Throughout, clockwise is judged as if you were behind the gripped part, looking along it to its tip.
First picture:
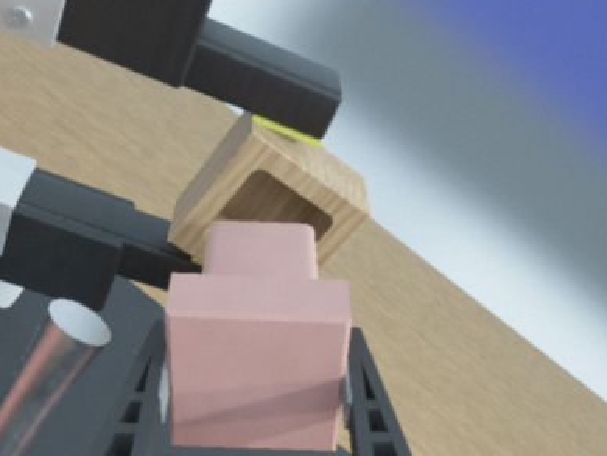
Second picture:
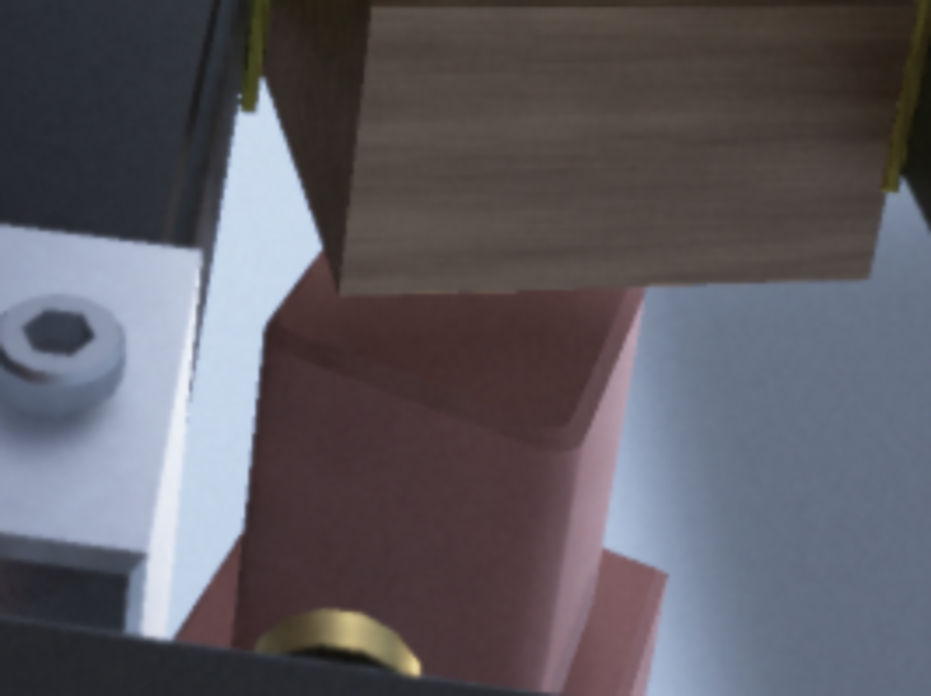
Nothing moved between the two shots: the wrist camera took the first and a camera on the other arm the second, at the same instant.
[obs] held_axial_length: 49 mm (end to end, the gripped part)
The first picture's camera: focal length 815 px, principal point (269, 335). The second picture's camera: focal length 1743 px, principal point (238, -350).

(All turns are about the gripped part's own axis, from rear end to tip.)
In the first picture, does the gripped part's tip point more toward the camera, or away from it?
Away
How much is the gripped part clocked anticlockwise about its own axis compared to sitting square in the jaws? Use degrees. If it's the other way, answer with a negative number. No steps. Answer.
0
